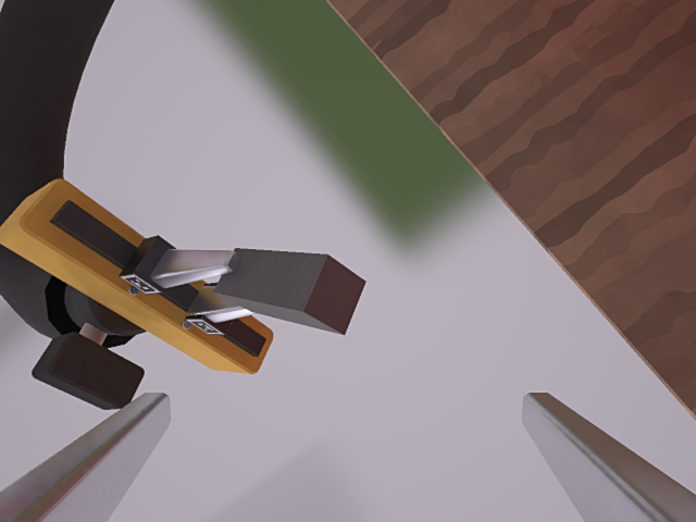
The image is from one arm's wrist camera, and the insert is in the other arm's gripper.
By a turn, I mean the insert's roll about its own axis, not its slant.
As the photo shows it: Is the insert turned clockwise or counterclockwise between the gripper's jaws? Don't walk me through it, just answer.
Counterclockwise
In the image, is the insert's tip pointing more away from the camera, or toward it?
Toward
